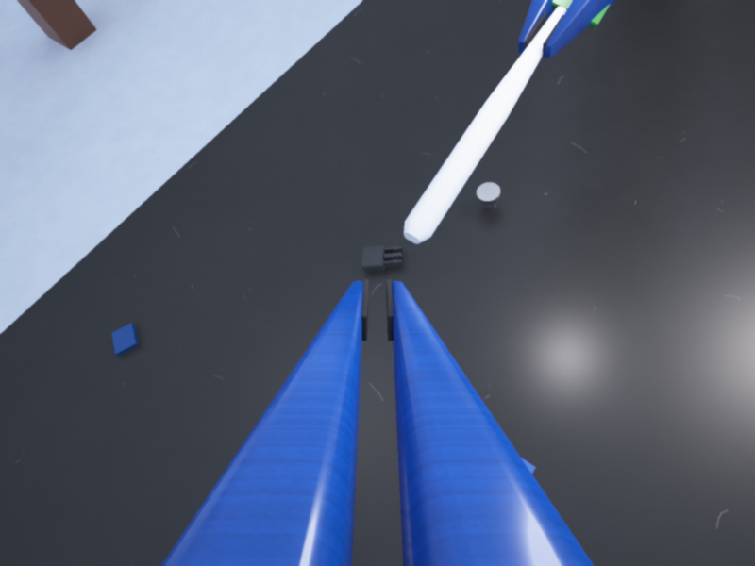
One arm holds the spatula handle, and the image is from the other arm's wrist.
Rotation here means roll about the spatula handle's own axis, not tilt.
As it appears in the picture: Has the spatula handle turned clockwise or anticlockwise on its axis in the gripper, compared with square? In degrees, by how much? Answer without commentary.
21 degrees clockwise
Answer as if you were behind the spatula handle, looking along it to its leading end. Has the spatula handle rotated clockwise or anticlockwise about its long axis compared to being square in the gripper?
anticlockwise
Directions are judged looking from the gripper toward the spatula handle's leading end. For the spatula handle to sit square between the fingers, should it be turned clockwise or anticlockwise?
clockwise
